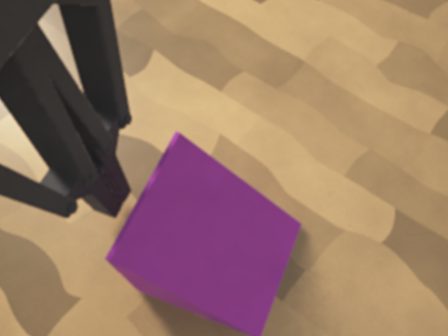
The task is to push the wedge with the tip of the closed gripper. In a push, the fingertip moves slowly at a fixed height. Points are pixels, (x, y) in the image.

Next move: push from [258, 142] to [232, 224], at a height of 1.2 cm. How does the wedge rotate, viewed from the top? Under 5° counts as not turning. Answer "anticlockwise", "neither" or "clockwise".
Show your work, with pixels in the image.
In the image, it goes mostly down.
The center of mass is at [201, 238]. Projected to the push's height, it's at [202, 242].
The push's line passes right of the center of mass.
Pushing down, right of the center of mass, turns it clockwise.
Answer: clockwise
